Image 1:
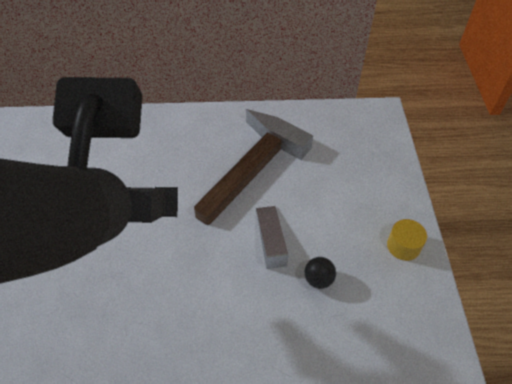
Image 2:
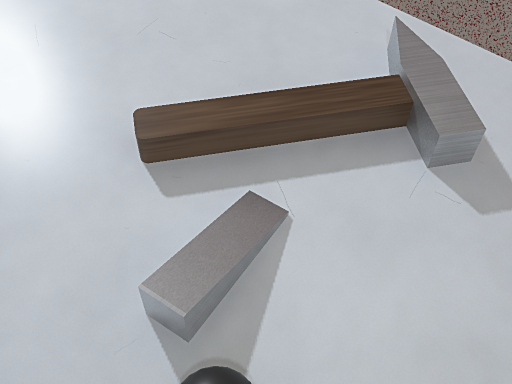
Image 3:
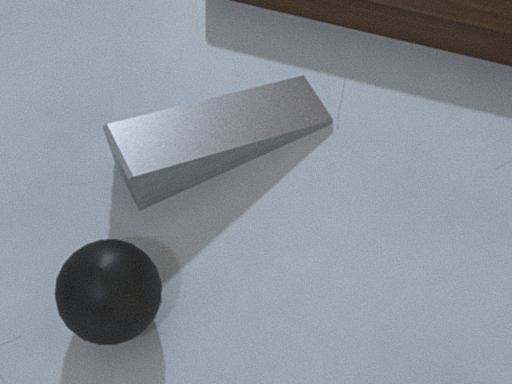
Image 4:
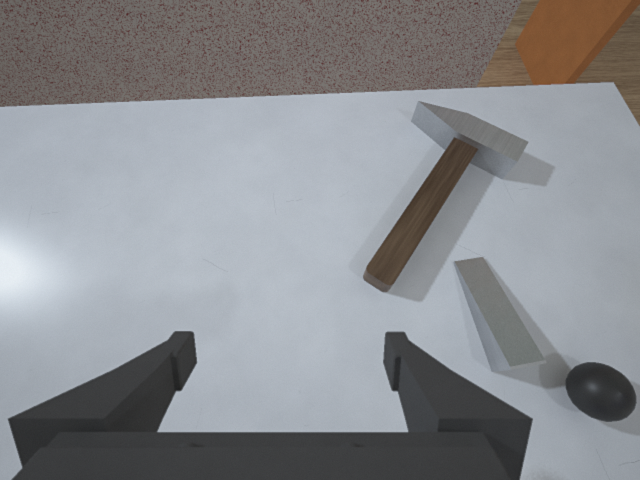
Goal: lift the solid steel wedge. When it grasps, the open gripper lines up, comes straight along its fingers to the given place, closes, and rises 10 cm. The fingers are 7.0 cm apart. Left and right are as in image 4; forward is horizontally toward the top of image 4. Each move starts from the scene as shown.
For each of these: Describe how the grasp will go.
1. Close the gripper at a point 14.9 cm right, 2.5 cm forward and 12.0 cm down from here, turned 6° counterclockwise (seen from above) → It's held firmly, and lifts cleanly.
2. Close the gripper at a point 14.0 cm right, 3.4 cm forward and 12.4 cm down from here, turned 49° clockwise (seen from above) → A finger hits the solid steel wedge on the way in.
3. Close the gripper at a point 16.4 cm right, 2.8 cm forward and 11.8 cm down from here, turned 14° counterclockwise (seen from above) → It's held firmly, and lifts cleanly.
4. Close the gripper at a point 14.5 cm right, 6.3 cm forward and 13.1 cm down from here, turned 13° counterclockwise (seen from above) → It's held firmly, and lifts cleanly.
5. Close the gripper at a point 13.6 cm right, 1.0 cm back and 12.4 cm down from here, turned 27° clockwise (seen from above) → The fingers miss it, and close on air.
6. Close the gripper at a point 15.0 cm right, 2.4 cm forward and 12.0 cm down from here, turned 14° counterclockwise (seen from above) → It's held firmly, and lifts cleanly.
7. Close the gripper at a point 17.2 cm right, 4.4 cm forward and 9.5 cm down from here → The fingers miss it, and close on air.
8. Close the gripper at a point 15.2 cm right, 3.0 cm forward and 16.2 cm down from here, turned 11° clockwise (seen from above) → A finger hits the ball on the way in.
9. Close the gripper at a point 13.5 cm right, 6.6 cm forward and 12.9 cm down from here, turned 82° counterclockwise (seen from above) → A finger hits the solid steel wedge on the way in.
